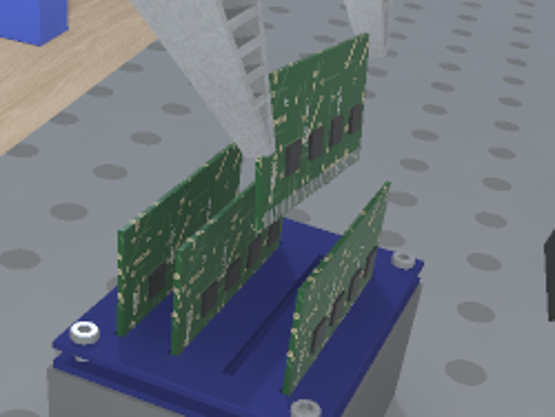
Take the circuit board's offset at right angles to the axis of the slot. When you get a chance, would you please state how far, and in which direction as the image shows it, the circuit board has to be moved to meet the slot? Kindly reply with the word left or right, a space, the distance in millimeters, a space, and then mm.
left 3.7 mm
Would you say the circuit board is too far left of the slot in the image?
No
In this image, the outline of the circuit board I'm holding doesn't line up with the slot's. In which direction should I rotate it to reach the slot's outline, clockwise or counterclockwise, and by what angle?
Counterclockwise, 3°.
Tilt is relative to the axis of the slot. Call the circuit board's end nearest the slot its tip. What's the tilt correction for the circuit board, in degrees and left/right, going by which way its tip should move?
6° left
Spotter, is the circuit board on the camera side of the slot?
No
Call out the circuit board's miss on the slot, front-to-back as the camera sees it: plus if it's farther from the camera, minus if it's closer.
+13.8 mm
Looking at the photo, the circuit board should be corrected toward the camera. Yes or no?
Yes
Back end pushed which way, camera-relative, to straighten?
Toward the camera.
